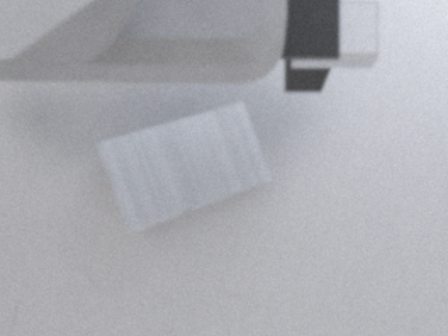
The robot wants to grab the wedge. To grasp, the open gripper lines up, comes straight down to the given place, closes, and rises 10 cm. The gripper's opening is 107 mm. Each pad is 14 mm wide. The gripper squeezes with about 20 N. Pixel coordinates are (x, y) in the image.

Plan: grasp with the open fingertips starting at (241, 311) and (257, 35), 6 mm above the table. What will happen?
It slips out of the fingers as they lift.
